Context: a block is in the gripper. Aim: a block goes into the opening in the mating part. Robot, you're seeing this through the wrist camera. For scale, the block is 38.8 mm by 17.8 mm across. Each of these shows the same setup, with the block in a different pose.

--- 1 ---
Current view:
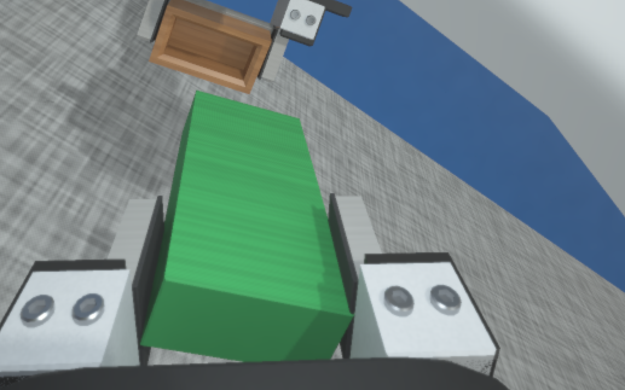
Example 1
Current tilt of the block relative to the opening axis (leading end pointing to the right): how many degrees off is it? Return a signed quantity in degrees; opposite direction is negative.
-2
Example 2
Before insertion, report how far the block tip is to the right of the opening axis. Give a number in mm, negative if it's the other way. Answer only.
16.3
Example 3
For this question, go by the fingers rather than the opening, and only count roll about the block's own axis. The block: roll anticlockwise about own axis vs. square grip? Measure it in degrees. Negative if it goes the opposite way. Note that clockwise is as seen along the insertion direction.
-18
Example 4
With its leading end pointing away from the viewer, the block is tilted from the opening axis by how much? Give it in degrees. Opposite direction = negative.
0

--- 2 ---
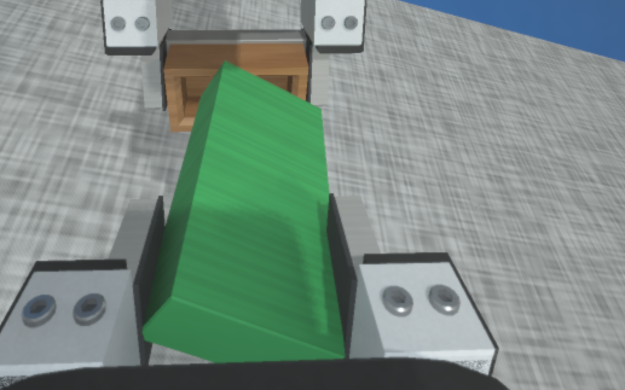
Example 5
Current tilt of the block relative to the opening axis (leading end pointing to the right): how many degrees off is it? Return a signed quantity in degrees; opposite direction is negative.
6
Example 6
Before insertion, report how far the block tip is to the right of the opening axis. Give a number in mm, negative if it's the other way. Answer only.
8.7
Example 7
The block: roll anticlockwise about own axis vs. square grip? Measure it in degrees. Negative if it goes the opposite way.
-29
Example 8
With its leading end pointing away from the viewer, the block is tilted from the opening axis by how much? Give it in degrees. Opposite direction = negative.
0

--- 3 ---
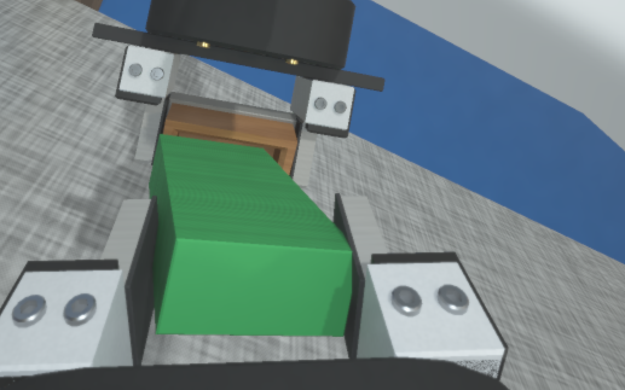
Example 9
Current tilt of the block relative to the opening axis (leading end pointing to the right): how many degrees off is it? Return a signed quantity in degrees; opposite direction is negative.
-11
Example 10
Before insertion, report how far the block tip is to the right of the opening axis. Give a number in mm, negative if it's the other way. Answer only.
-6.4
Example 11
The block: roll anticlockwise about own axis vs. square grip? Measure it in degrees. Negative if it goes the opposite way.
-12
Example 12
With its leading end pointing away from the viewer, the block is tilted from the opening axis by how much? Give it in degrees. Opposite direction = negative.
13

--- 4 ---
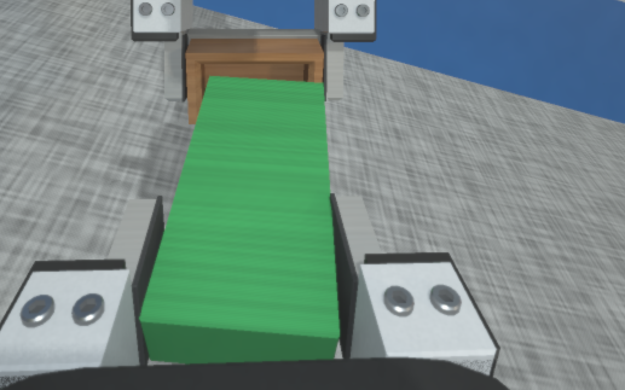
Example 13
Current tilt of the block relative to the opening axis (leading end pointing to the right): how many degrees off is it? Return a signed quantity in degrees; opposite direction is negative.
7
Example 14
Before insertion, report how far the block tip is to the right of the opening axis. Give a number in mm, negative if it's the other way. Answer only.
3.7
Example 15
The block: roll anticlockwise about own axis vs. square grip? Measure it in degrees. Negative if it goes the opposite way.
0
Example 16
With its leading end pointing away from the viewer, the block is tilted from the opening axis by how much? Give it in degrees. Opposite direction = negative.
-13

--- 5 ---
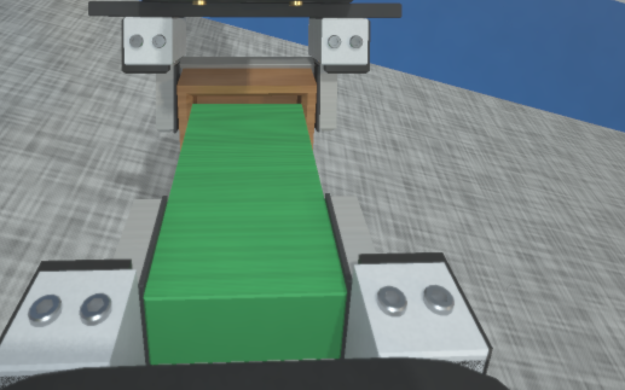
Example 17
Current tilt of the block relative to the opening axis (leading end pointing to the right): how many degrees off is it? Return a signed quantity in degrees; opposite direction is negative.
0
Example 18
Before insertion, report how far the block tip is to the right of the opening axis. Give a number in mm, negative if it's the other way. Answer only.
0.0
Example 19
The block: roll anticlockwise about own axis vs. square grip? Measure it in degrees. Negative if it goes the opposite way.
0
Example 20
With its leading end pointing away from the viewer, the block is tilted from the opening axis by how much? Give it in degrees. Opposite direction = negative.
0

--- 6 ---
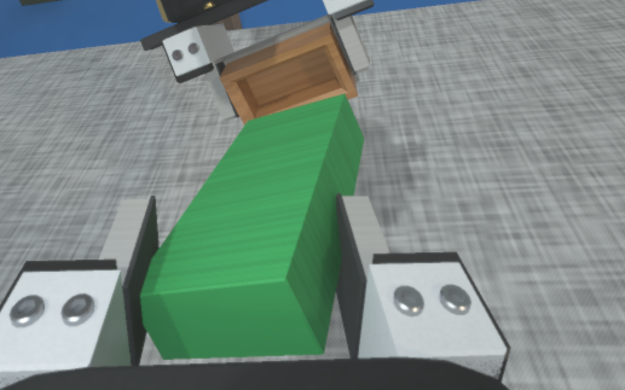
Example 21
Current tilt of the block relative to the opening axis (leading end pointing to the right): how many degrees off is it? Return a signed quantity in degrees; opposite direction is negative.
11
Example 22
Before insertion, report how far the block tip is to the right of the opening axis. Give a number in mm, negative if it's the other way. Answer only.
8.0
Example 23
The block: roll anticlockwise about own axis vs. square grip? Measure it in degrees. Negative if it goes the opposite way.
26

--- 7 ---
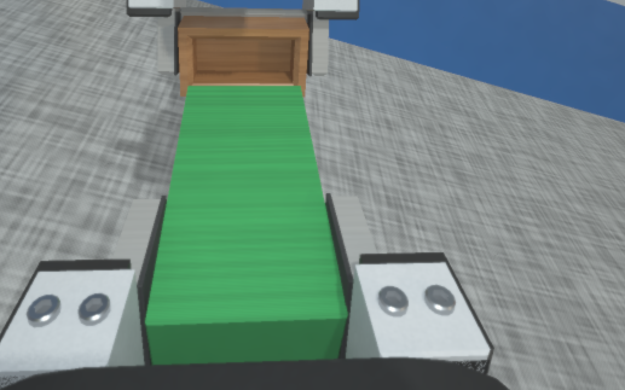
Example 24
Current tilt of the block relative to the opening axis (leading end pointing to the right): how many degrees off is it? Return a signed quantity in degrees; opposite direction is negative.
-1
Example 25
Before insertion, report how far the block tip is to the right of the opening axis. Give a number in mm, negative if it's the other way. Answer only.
0.6
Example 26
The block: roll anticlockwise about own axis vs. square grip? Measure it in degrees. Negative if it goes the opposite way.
-1
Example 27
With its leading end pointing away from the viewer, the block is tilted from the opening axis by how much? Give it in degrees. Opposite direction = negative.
-10

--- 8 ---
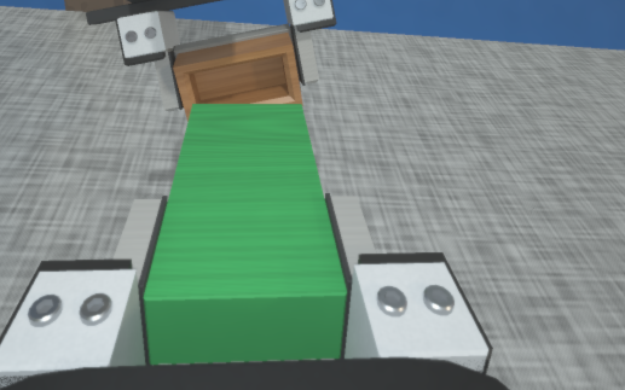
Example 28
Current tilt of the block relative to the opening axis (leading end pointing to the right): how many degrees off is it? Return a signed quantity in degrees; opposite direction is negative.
2
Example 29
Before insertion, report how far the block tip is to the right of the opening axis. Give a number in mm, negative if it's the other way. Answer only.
2.2
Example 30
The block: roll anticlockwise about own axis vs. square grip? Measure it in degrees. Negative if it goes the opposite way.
0
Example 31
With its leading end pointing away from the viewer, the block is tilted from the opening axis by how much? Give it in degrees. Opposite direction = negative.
0
